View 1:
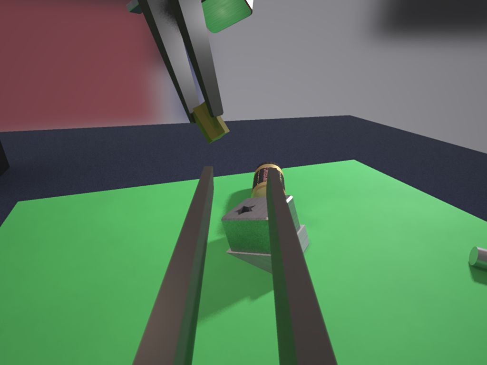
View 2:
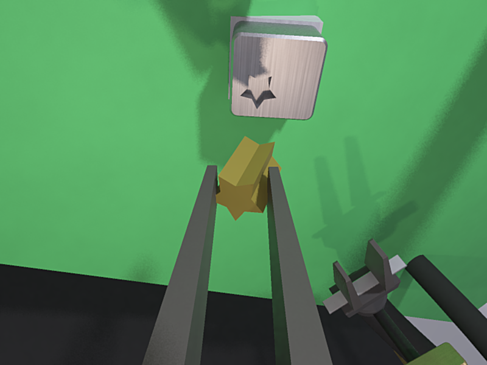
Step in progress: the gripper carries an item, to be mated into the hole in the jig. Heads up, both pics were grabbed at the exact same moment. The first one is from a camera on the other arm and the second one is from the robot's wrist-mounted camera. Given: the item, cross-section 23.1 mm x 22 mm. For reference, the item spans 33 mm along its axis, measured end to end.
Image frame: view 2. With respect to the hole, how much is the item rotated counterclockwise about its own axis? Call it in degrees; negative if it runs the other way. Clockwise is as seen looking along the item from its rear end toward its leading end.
2.1
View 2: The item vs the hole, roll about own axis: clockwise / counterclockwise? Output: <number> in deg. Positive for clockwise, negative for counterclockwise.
-2.1
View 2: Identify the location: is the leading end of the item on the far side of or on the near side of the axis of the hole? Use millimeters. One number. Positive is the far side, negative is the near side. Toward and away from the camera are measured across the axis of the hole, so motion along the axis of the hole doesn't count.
2.2
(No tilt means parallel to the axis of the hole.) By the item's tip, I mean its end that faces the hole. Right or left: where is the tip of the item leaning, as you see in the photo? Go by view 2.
right
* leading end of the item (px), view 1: (219, 137)
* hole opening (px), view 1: (244, 209)
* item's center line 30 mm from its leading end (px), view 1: (202, 109)
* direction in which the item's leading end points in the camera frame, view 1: [0.52, 0.85, 0.04]
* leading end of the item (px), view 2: (258, 156)
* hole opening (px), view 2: (258, 91)
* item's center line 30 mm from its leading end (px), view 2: (237, 195)
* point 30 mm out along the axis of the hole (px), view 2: (260, 110)
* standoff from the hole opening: 75.8 mm
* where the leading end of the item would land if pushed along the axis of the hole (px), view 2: (255, 94)
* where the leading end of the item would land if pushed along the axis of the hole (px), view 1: (241, 211)
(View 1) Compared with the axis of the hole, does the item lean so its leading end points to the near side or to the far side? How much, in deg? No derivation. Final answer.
near side, 10.7 degrees
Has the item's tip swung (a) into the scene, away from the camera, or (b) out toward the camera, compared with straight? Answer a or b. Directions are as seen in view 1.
b
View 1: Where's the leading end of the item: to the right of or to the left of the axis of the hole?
left
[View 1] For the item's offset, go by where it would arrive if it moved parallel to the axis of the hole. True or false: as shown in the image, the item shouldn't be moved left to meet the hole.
True
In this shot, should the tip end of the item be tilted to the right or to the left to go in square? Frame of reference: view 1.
It should be tilted to the left.
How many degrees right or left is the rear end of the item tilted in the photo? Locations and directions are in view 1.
14.5° left.
